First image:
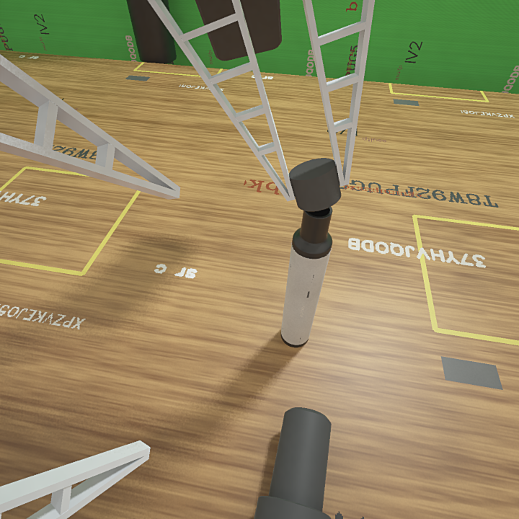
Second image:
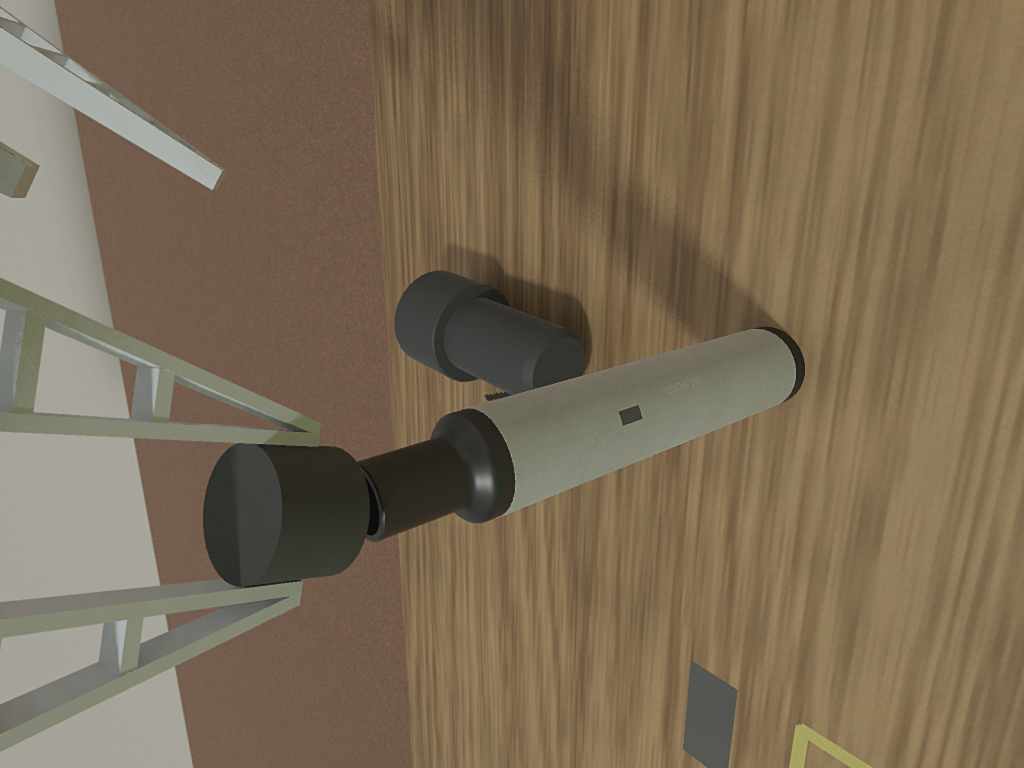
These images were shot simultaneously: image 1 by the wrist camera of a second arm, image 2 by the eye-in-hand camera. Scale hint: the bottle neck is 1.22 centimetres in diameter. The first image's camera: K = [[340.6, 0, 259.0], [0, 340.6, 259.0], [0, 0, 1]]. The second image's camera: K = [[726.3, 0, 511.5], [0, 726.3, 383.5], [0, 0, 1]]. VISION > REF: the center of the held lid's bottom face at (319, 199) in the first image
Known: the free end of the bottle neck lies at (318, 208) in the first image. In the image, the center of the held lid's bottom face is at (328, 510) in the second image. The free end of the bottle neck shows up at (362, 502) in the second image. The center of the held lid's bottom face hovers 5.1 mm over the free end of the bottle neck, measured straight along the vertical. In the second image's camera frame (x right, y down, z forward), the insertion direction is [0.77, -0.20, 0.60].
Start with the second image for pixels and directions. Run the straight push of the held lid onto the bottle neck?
Not yet. Tilt the held lid's rear end 13° down in the image and 18° away from the camera, pivoting on its leading end. Then push it straight on.
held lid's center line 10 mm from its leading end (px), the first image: (313, 177)
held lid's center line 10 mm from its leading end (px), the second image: (267, 512)
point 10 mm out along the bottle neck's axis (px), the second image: (297, 524)
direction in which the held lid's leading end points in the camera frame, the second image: [0.62, 0.11, 0.78]
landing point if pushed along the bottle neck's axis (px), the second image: (360, 499)
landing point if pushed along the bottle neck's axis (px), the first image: (317, 209)
